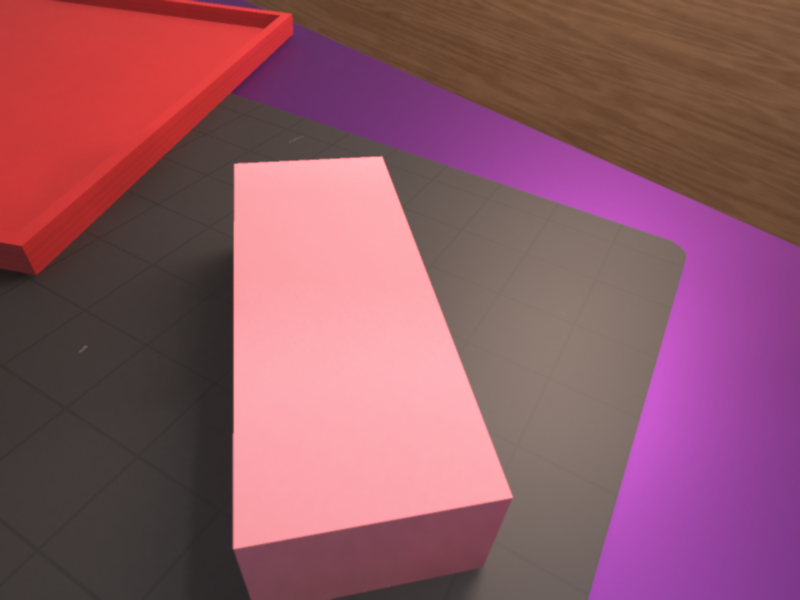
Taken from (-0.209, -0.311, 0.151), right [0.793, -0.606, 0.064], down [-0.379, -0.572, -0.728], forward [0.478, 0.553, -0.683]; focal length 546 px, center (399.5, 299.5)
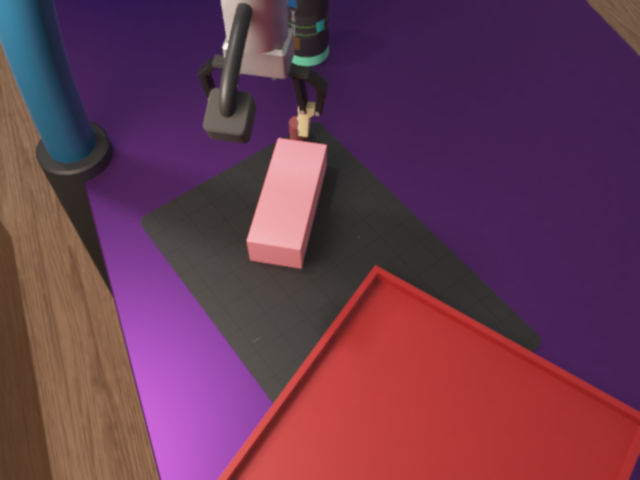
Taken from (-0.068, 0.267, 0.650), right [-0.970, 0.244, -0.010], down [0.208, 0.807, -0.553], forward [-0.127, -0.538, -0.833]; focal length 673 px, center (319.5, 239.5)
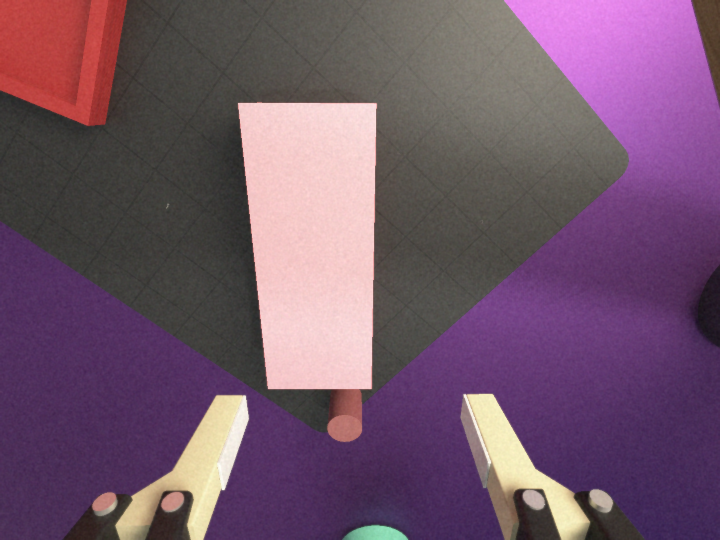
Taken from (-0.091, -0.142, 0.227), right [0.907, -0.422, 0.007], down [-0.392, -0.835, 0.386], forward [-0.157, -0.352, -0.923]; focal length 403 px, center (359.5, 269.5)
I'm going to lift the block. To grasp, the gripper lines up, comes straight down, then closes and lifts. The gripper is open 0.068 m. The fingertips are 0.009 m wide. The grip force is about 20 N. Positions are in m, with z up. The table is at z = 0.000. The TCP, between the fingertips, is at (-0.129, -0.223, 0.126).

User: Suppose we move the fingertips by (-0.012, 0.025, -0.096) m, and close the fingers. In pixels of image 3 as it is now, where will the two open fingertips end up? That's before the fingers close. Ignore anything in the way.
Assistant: (248, 250) and (379, 250)

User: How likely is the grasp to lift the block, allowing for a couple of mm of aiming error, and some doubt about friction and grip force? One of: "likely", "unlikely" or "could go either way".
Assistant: likely
